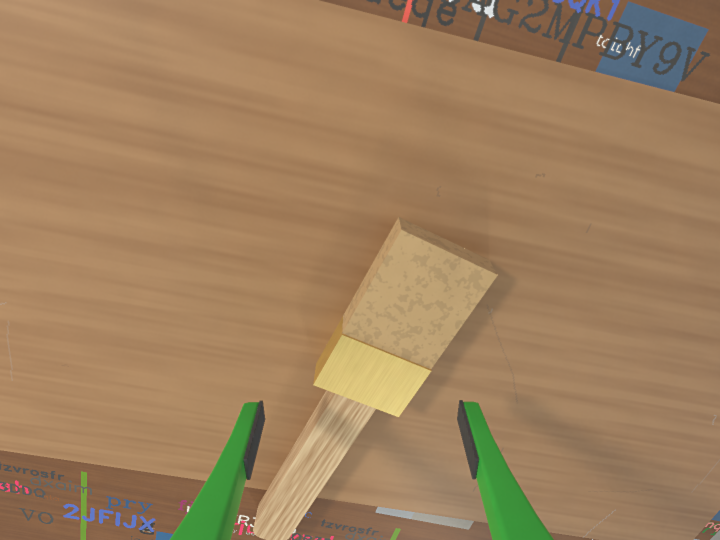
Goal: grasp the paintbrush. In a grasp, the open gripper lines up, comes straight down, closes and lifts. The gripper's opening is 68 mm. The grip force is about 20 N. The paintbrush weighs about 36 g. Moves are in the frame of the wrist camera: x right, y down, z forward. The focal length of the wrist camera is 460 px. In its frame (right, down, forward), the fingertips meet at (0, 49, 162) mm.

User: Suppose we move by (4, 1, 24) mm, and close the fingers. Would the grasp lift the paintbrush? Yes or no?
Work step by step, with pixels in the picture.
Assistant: Open fingertips: (285, 393) and (453, 392)
Their height above the table: 8 mm
Way in: clear.
The fingers overlap it by 5 mm from their tips.
Width at the pads: 34 mm
Once gripped, the pads press on it about 20° from head-on.
Weight: about 36 g
Center of mass: (356, 390), 5 mm horizontally from the middle of where it's gripped
The pads can hold that.
Answer: Yes

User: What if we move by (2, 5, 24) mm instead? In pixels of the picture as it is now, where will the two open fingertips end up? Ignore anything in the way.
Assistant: (282, 404) and (451, 404)
